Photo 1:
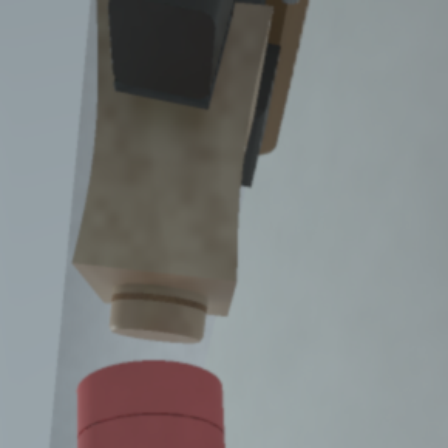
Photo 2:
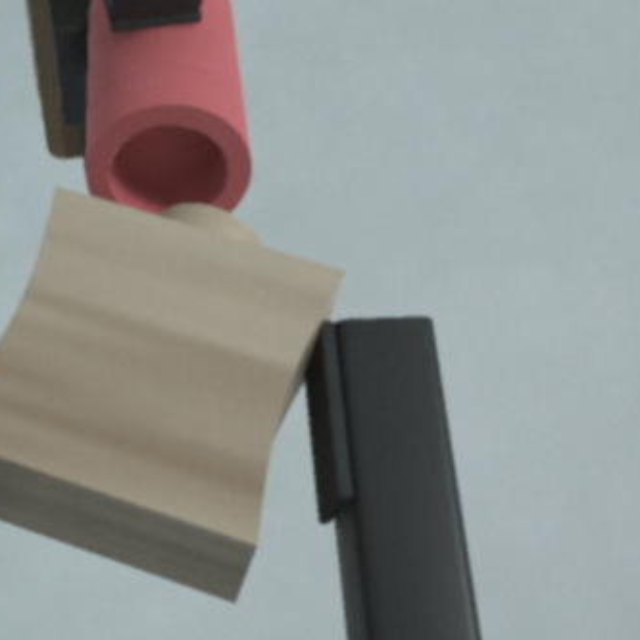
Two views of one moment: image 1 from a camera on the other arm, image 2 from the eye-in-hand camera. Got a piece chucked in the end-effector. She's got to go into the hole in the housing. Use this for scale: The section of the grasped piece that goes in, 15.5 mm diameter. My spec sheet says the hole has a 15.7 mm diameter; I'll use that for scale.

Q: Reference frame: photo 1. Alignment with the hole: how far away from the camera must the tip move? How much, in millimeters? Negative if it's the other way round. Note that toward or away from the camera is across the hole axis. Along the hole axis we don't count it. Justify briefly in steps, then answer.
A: Photo 1: tip at (155, 336), hole at (149, 392)
Photo 2: tip at (209, 243), hole at (168, 175)
Let g be the gap along the axis, d the offset away from photo 1's camera, and s the offset to the right in photo 1
s ≈ 1.2 mm
In photo 1 it looks 8.9 mm out along the axis: 0.92 g - 0.39 d = 8.9
In photo 2 it looks 4.8 mm across the axis (right is positive): 1.0 d - 0.05 s = 4.8
Solving: g = 11.7 mm, d = 4.9 mm
Answer: -4.9
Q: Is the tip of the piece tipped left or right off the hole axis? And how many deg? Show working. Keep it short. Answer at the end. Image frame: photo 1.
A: Tip at (155, 336)
30 mm back along its center line: (178, 137)
If it were straight, that would be at (151, 173)
The difference has a component of 25.8 px right
At about 6.13 px/mm, that's 25.8 / 6.13 = 4.2 mm
Its rear end leans asin(4.2 / 30) = 8° that way, so its tip points left
Answer: 8° left
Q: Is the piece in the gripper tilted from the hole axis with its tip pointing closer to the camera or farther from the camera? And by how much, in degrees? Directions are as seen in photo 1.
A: 21° farther
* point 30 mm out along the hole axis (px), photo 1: (145, 217)
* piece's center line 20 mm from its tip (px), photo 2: (156, 372)
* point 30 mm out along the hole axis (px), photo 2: (177, 350)
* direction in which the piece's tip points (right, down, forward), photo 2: [0.34, -0.85, 0.40]
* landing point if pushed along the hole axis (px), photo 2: (204, 181)
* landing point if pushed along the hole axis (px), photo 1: (157, 404)
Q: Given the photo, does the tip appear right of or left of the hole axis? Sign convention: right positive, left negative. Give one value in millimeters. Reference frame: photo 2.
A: 4.7
